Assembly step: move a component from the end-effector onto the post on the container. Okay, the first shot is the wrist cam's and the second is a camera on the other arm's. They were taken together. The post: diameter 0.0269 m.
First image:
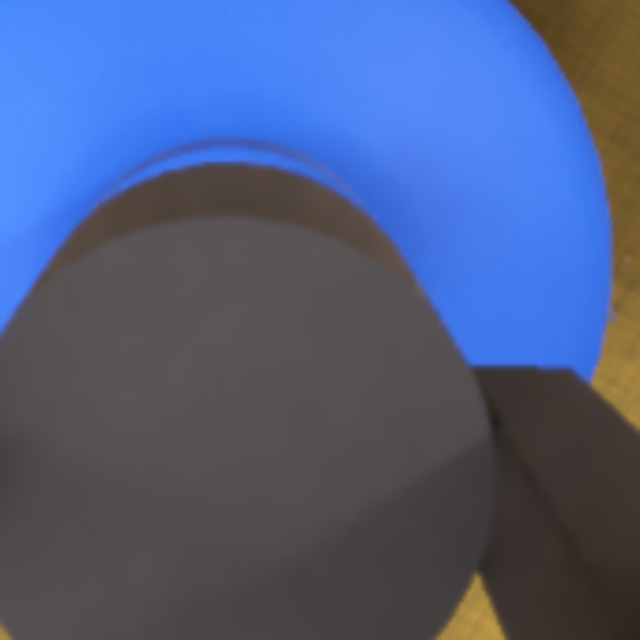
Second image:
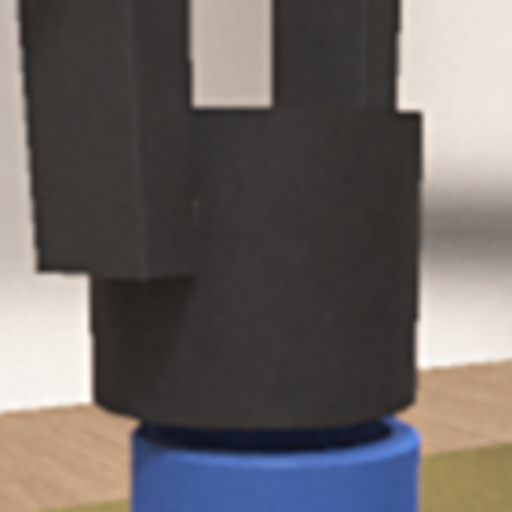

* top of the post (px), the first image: (230, 328)
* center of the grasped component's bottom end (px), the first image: (228, 366)
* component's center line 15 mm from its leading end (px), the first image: (227, 426)
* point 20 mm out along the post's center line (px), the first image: (229, 402)
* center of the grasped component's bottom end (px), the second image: (253, 398)
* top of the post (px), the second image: (274, 428)
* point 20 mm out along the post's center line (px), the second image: (275, 209)
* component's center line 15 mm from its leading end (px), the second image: (254, 236)
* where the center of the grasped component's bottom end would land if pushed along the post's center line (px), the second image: (253, 425)
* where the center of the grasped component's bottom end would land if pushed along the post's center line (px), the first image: (228, 358)

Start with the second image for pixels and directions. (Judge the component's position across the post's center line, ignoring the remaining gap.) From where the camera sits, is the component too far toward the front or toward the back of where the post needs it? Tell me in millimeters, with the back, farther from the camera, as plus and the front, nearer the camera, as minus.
+1.2 mm

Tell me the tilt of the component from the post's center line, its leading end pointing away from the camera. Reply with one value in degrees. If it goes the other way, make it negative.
-0.1

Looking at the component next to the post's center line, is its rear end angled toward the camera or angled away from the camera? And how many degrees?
away, 0.1°
